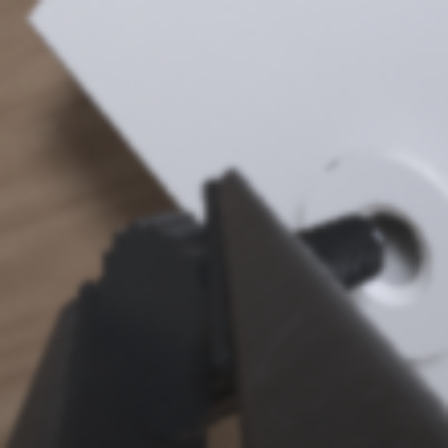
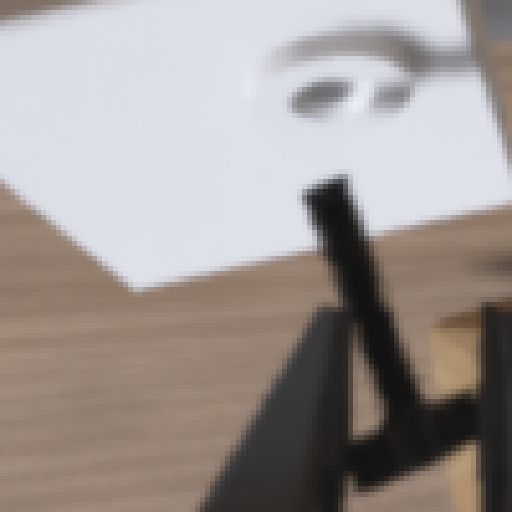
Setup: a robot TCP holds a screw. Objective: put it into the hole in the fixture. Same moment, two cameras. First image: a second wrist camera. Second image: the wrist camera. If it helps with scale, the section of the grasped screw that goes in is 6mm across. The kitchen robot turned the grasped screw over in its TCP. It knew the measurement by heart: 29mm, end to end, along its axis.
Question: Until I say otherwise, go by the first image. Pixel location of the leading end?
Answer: (361, 246)

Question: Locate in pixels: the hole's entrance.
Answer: (387, 253)

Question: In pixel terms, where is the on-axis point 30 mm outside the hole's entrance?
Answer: (304, 394)

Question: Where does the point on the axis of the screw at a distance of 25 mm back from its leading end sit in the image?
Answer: (189, 312)

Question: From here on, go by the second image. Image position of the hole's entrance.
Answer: (331, 99)

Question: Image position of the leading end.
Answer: (324, 185)

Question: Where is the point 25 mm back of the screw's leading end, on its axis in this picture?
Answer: (407, 419)

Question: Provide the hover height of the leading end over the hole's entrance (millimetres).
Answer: 9 mm

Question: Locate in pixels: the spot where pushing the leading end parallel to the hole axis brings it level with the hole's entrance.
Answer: (316, 113)

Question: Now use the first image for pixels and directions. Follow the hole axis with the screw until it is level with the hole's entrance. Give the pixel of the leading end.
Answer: (381, 216)

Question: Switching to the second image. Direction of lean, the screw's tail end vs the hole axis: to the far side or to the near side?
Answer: Far side

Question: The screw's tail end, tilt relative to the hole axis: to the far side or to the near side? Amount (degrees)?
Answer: Far side, 15°

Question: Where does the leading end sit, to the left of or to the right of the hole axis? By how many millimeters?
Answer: Left, 2 mm

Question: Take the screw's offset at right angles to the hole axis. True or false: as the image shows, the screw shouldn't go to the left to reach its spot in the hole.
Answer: True

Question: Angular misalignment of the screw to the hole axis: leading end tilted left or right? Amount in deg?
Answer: Left, 14°

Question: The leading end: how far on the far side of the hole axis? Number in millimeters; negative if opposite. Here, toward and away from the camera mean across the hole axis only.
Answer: 3

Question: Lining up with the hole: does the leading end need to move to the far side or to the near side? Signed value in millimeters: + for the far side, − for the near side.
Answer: -3
